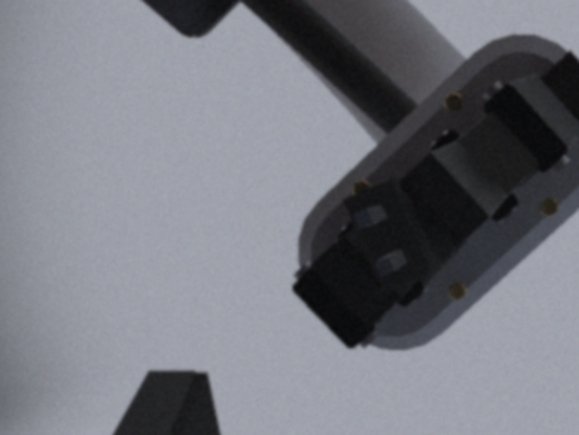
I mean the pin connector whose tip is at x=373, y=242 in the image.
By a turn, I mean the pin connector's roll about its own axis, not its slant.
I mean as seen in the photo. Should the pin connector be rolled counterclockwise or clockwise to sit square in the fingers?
Counterclockwise
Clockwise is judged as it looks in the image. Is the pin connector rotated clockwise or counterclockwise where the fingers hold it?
Clockwise
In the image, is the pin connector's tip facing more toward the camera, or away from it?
Toward
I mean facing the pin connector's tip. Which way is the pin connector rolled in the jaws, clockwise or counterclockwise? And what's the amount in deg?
Clockwise, 19.4°
